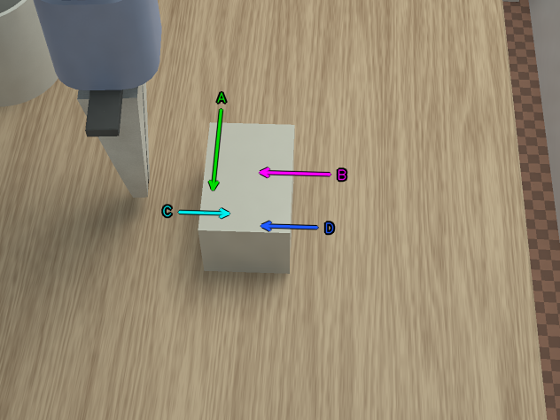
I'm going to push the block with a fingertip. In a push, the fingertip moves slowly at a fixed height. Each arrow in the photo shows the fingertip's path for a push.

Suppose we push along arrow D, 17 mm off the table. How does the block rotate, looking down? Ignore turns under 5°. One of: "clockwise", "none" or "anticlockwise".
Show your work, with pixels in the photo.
The push goes from (316, 227) to (262, 225).
In the photo, it goes mostly left.
The center of mass is at (249, 197). Projected to the push's height, it's at (249, 203).
The push's line passes below the center of mass.
Pushing left, below the center of mass, turns it clockwise.
Answer: clockwise
